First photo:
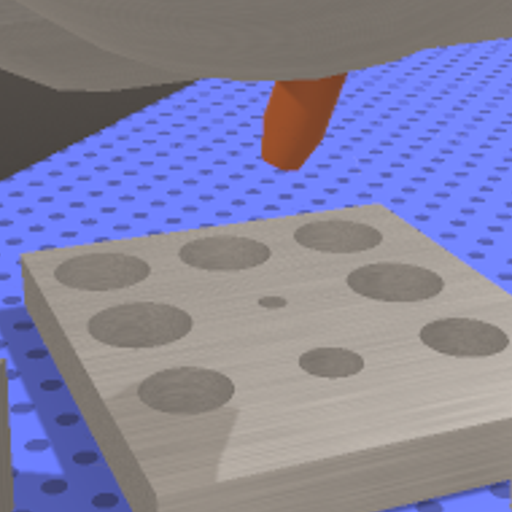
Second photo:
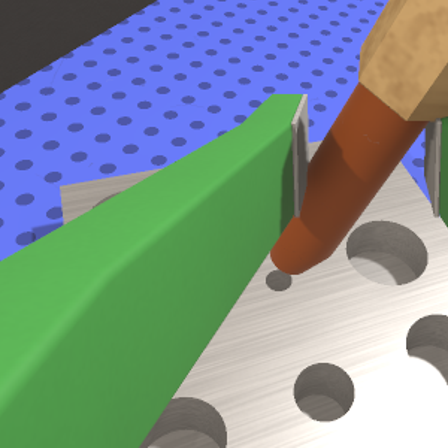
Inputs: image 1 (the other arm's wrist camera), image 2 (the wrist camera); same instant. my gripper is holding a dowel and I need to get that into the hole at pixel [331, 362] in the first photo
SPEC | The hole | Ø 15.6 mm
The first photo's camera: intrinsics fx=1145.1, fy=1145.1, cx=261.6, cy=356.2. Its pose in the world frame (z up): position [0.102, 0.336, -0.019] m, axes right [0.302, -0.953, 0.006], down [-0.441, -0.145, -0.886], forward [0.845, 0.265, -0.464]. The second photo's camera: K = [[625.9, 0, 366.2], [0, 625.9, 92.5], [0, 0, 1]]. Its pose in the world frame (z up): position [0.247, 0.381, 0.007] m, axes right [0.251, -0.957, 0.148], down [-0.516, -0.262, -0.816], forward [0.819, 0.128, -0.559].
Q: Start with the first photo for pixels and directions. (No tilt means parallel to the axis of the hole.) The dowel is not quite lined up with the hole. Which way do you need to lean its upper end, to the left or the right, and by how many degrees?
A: To the left, 19°
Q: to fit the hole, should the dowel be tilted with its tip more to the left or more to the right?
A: right
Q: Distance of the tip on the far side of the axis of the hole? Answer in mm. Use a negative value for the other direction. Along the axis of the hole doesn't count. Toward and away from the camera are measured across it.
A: 0.4
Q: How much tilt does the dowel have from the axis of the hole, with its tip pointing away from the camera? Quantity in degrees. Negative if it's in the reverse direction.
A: 2
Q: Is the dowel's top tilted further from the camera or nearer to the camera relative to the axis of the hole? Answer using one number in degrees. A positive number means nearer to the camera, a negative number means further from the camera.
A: 2
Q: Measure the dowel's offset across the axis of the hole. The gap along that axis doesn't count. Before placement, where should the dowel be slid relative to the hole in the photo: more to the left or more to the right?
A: It should be slid more to the right.
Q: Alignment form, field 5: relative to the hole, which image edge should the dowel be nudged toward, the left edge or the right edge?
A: Right edge
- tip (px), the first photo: (280, 162)
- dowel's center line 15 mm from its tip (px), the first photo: (303, 98)
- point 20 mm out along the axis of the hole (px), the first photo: (334, 284)
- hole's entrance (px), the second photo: (324, 391)
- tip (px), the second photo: (289, 256)
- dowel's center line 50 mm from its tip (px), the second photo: (406, 82)
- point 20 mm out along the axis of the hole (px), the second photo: (333, 344)
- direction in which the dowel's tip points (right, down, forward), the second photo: [-0.46, 0.72, 0.53]
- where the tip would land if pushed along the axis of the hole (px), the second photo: (274, 385)
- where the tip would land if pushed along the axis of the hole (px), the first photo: (277, 360)
